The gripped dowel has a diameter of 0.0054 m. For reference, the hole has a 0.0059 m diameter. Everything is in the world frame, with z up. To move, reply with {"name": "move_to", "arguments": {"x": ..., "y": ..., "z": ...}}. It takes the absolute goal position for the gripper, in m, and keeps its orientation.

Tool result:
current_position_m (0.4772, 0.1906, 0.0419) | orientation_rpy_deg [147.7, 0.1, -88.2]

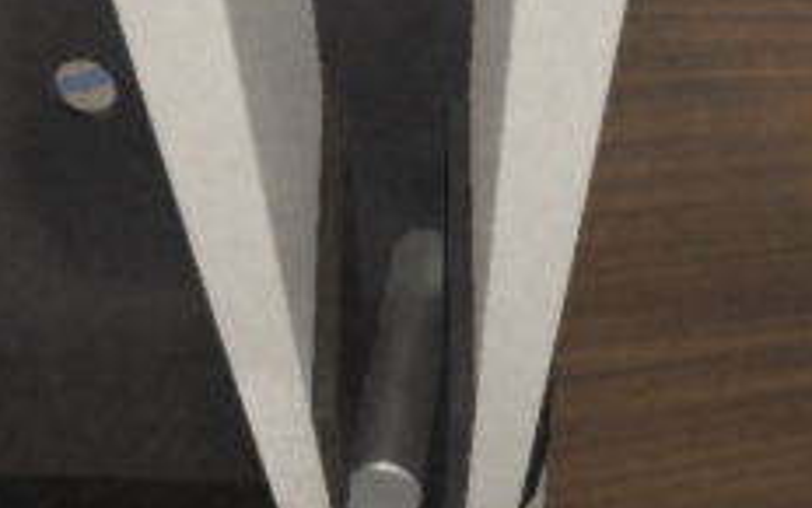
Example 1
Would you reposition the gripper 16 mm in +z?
{"name": "move_to", "arguments": {"x": 0.4772, "y": 0.1906, "z": 0.0579}}
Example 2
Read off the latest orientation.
[147.7, 0.1, -88.2]
